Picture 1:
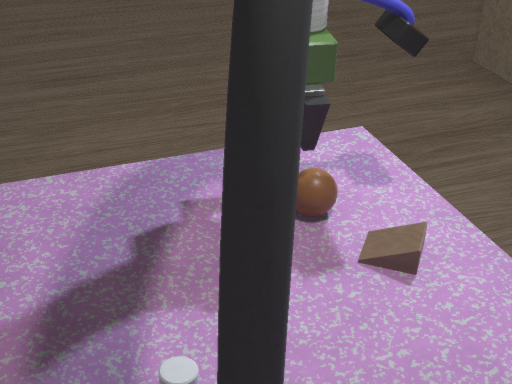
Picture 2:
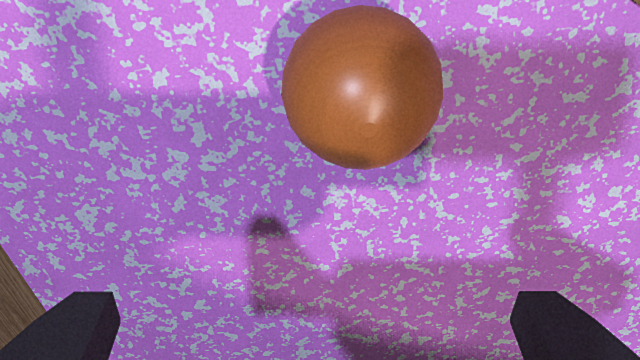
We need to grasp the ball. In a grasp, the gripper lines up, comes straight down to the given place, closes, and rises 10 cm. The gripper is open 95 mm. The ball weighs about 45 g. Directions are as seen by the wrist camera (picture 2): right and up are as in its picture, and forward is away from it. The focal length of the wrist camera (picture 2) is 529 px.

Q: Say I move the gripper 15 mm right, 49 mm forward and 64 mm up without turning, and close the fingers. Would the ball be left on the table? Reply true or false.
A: false

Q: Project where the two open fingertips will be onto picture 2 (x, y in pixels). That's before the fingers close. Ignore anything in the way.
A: (221, 76) and (506, 79)

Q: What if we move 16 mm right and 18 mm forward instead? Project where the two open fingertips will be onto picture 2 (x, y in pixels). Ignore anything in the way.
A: (202, 289) and (548, 288)

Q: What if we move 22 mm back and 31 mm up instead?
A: (74, 174) and (553, 176)

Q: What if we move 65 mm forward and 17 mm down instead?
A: (185, 308) and (449, 308)

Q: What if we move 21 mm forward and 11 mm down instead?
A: (146, 325) and (486, 324)

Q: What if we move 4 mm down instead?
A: (116, 322) and (514, 321)
